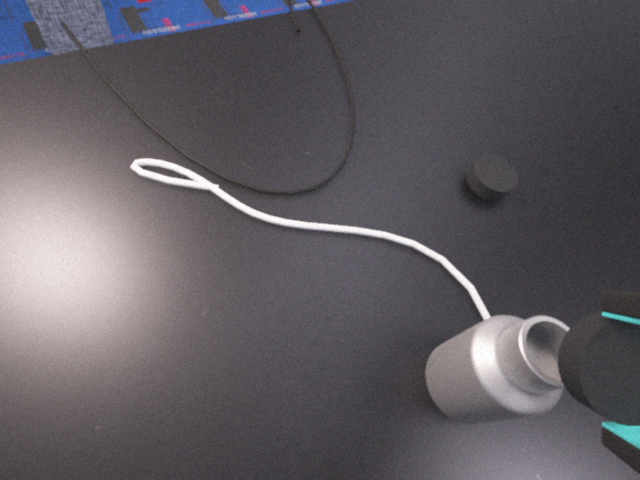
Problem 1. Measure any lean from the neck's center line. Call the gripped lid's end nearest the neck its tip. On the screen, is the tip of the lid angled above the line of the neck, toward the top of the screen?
Yes
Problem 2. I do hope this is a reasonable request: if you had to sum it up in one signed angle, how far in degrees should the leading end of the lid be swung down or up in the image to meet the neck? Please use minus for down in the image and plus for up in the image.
-25°
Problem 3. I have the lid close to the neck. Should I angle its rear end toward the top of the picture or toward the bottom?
Top
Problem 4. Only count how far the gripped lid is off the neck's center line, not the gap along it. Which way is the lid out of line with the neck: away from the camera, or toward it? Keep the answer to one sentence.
It is out of line away from the camera.
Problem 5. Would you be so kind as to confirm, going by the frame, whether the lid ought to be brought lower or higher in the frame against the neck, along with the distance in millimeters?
Higher, 9.0 mm
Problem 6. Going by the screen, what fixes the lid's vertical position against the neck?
Bring it higher
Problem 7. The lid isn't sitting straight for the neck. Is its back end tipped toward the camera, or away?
Toward
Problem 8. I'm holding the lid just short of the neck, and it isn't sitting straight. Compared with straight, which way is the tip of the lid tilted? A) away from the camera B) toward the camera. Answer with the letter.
A
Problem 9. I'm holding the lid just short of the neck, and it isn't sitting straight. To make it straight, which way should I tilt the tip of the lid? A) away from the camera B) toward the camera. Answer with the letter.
B
